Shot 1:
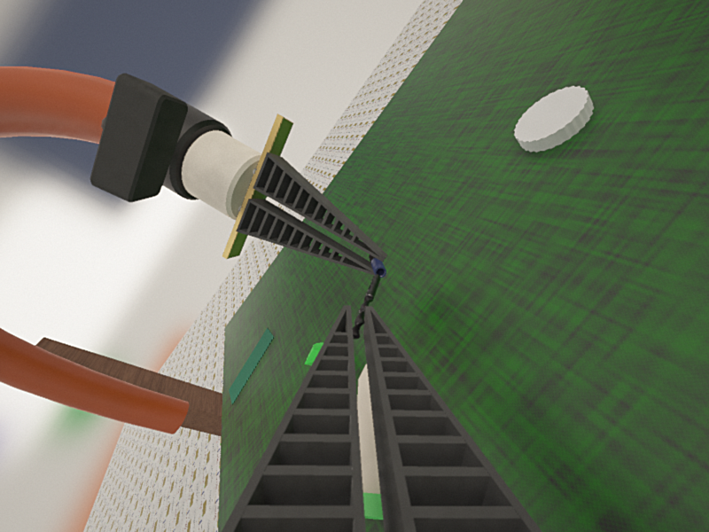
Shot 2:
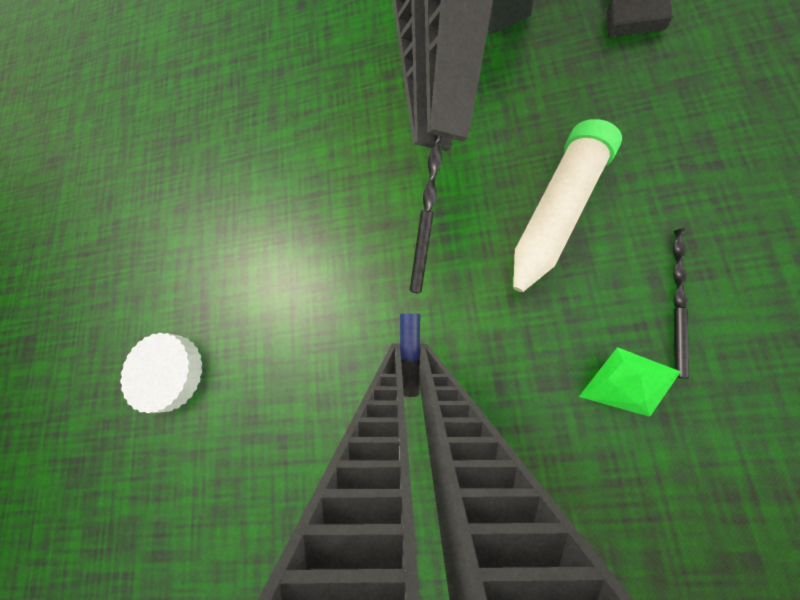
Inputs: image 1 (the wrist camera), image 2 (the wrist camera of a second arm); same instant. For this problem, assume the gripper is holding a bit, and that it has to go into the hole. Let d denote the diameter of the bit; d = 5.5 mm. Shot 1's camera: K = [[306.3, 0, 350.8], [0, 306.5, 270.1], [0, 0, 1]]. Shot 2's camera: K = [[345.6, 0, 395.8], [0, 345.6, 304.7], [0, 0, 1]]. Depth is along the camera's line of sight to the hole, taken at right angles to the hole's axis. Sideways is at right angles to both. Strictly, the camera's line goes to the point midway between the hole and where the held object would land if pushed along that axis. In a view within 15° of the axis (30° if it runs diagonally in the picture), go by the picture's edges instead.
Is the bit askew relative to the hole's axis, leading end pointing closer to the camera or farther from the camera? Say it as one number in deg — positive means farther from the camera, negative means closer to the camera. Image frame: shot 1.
7

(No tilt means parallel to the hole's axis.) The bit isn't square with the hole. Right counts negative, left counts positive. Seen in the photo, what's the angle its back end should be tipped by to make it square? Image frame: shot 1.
-15°

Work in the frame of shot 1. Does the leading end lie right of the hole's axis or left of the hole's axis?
left

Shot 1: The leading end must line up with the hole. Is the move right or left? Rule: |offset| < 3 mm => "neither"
right
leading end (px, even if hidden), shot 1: [377, 277]
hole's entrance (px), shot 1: [380, 272]
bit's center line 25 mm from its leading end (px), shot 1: [371, 291]
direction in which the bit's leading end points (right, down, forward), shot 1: [0.22, -0.34, 0.92]
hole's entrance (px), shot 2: [410, 313]
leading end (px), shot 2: [415, 292]
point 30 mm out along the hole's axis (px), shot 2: [410, 247]
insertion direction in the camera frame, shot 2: [-0.01, 1.00, 0.01]
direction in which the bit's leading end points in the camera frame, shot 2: [-0.13, 0.96, 0.26]
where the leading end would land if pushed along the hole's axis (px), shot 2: [415, 313]
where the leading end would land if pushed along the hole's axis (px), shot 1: [375, 272]

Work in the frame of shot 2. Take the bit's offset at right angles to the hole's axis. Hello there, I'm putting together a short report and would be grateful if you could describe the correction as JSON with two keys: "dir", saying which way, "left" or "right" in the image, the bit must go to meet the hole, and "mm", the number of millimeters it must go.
{"dir": "left", "mm": 2.2}

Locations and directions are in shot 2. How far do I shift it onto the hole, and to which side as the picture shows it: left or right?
2.2 mm to the left

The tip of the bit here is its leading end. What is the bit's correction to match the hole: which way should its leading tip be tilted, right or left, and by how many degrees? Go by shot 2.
Right, 8 degrees

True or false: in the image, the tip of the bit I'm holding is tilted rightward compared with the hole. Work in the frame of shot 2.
False
